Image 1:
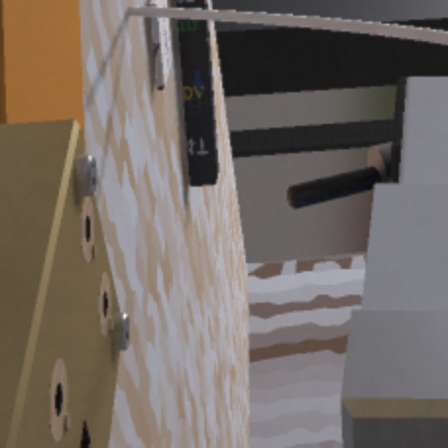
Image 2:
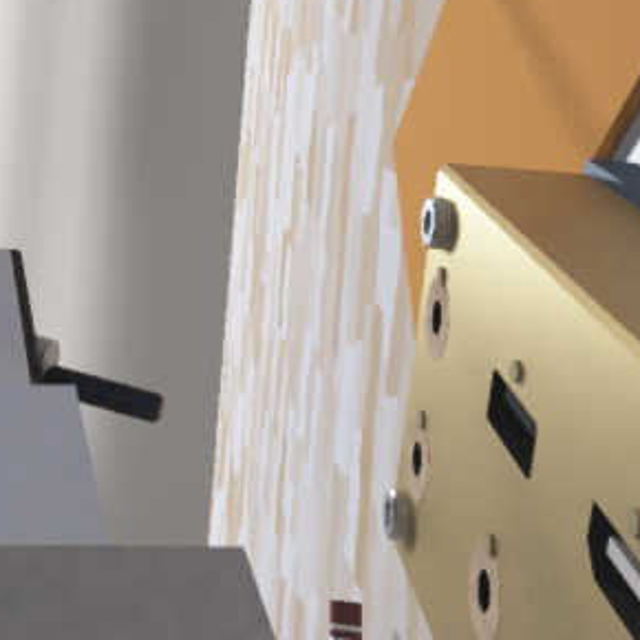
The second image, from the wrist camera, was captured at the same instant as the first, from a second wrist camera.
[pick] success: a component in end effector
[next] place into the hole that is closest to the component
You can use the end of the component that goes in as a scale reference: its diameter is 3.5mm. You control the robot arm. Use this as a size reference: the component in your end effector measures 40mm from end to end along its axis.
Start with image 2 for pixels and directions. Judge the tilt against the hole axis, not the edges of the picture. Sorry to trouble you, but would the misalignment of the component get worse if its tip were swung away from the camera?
No
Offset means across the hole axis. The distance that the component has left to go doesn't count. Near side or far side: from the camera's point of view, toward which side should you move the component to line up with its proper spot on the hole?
Near side
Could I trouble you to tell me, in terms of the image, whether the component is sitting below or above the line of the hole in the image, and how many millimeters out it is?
Above, 2.3 mm
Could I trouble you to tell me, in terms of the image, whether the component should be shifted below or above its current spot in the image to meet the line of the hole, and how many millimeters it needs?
Below, 2.3 mm
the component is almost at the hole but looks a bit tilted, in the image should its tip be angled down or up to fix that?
its tip should be angled up.
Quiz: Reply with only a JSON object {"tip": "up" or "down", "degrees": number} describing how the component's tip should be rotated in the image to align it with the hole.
{"tip": "up", "degrees": 9.4}
